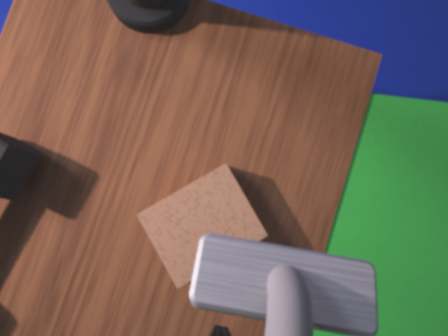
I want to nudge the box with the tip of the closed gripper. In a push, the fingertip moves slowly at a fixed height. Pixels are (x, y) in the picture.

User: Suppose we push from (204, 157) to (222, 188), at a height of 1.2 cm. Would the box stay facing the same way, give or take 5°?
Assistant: No.

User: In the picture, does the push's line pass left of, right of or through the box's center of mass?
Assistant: Right of it

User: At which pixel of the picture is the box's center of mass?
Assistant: (202, 223)

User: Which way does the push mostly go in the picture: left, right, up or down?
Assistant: down
